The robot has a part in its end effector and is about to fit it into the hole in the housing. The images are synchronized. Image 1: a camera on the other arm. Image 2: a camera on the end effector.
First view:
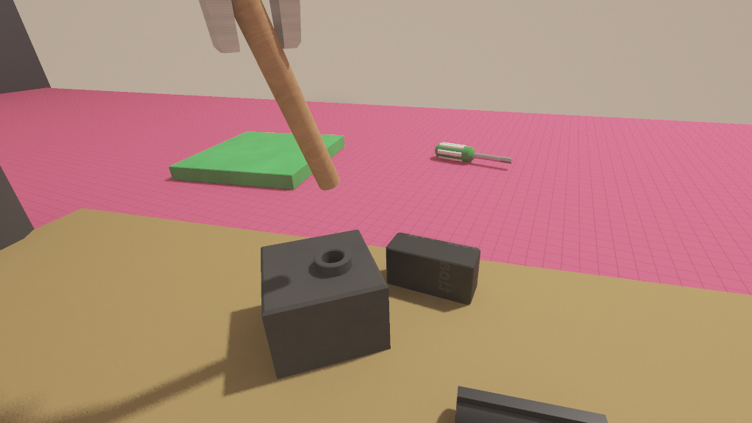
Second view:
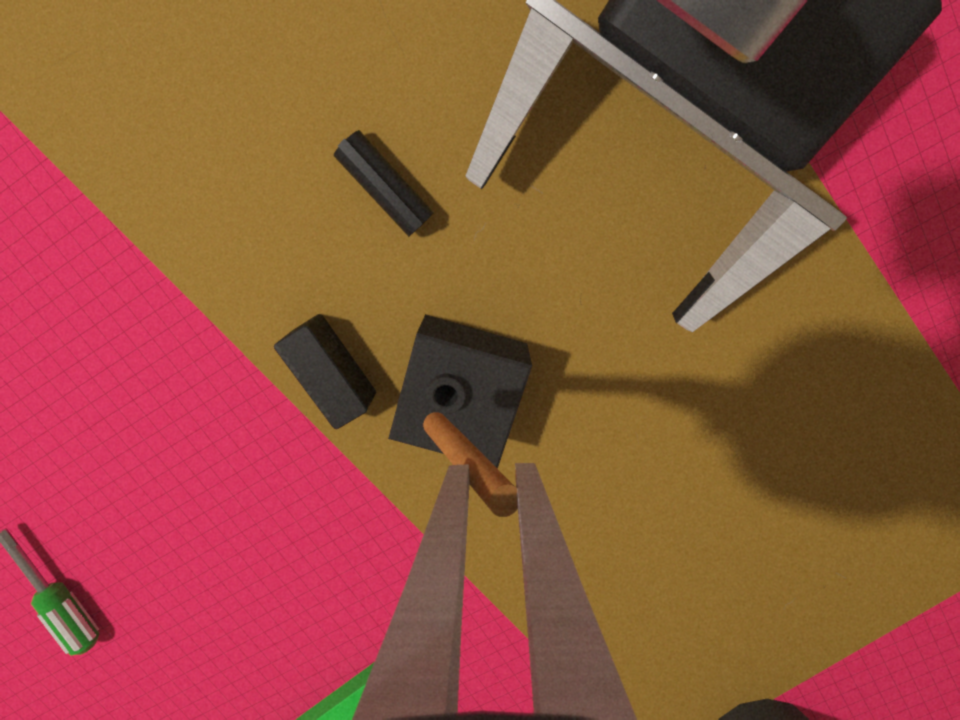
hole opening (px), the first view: [332, 255]
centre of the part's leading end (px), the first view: [329, 182]
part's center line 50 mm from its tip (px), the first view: [268, 52]
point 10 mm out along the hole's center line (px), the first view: [329, 235]
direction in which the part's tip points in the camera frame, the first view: [0.27, 0.70, 0.66]
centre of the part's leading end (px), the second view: [435, 423]
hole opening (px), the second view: [445, 396]
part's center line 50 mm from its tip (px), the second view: [482, 475]
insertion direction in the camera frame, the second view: [0.02, -0.30, 0.95]
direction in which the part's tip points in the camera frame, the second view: [-0.32, -0.18, 0.93]
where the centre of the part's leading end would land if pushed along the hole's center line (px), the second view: [442, 390]
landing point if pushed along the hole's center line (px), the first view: [337, 257]

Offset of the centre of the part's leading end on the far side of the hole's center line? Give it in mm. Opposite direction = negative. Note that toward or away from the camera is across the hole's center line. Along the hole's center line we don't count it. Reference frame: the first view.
-2

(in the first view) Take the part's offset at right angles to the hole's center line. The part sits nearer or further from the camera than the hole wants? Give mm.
Nearer, 2 mm.

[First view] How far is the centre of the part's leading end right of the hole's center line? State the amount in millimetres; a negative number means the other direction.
2

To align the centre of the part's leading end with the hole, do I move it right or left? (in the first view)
left

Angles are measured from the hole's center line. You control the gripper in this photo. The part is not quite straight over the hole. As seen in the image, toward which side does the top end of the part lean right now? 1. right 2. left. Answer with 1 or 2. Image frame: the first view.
2

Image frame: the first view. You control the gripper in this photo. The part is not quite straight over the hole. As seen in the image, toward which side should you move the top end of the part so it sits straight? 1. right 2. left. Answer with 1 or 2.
1

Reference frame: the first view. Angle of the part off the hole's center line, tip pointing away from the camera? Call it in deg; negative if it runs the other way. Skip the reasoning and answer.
14
